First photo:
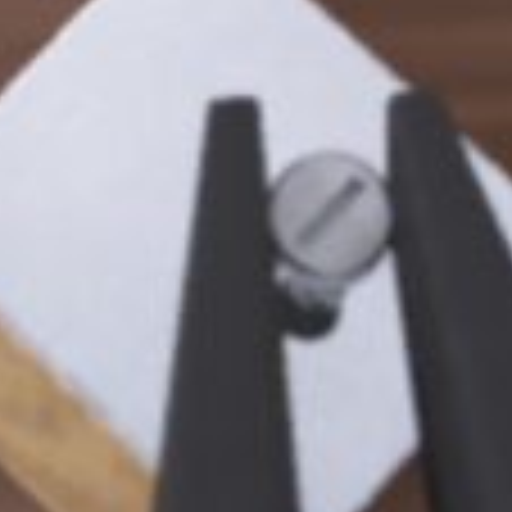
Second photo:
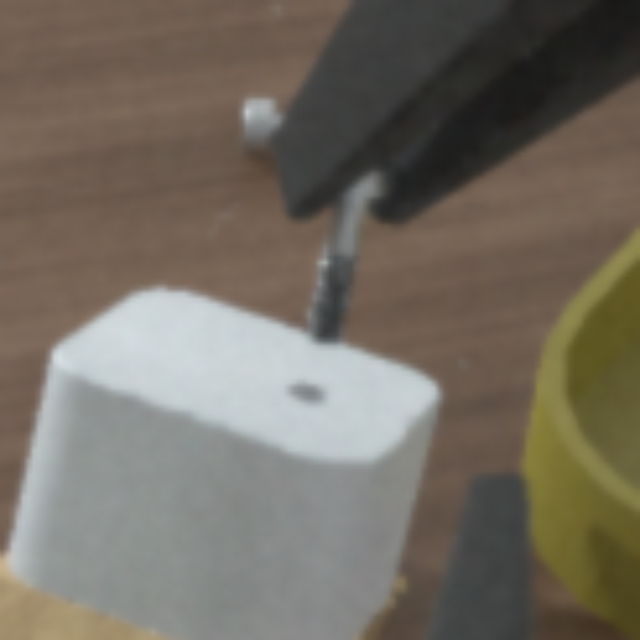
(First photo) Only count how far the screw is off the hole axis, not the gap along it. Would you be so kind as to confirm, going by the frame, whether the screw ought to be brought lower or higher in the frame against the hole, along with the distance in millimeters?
Lower, 1 mm
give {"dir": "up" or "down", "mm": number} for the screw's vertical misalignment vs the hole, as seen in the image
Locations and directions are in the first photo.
{"dir": "up", "mm": 1}
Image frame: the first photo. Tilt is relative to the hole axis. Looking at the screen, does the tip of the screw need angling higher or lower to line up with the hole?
Higher
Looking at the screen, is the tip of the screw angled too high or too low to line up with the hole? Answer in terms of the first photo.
Too low
